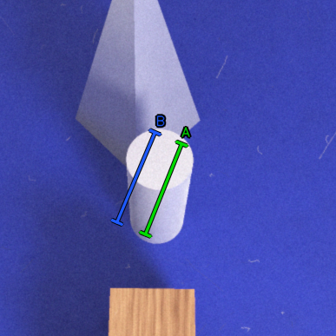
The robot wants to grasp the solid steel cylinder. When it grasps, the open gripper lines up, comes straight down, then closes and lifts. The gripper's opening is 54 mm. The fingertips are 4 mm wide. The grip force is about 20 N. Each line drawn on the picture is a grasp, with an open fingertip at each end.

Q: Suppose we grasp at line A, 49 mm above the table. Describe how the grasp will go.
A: It's held firmly, and lifts cleanly.
